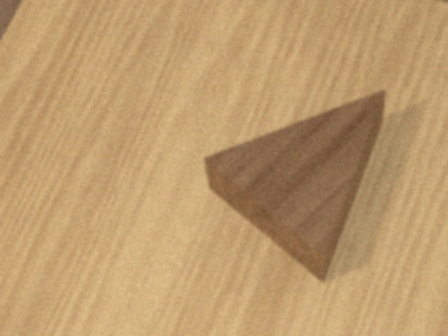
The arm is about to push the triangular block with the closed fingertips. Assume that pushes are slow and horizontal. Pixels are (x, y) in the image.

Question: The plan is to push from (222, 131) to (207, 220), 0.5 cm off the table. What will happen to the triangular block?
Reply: It slides, and turns counterclockwise by about 30° (seen from above).
